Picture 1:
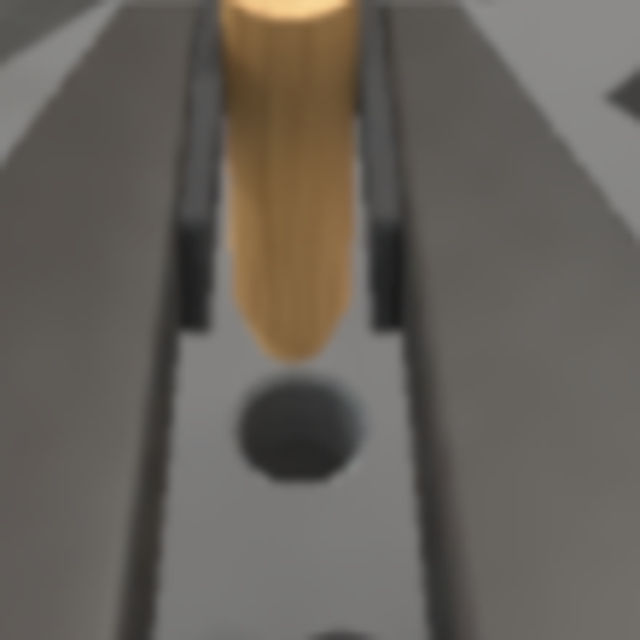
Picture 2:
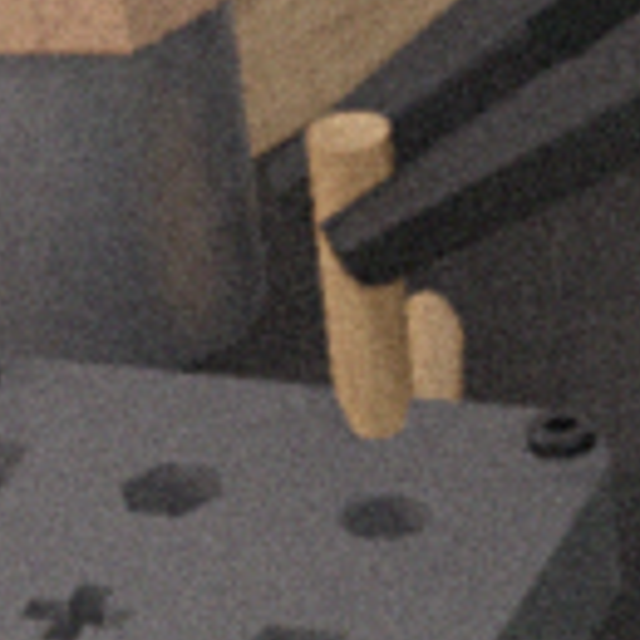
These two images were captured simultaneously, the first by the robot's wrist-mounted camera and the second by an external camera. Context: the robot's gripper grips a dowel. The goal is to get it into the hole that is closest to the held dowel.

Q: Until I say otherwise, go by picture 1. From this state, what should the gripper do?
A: It's lined up and straight, so push it straight in.

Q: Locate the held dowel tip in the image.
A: [292, 333]

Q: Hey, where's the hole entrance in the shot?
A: [299, 427]

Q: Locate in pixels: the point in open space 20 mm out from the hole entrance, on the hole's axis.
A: [300, 218]

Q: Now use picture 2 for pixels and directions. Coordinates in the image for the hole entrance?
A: [388, 512]

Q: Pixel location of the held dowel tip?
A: [379, 425]

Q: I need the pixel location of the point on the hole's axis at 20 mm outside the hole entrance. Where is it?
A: [367, 318]

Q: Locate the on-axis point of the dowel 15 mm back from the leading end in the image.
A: [363, 278]

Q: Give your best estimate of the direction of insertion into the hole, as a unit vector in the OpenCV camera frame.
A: [0.08, 0.87, 0.49]

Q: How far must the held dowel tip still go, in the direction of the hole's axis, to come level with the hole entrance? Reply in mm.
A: 9 mm

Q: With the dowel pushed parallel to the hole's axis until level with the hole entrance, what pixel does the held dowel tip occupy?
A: [388, 515]

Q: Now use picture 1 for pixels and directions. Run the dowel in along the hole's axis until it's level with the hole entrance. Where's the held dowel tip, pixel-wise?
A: [292, 425]
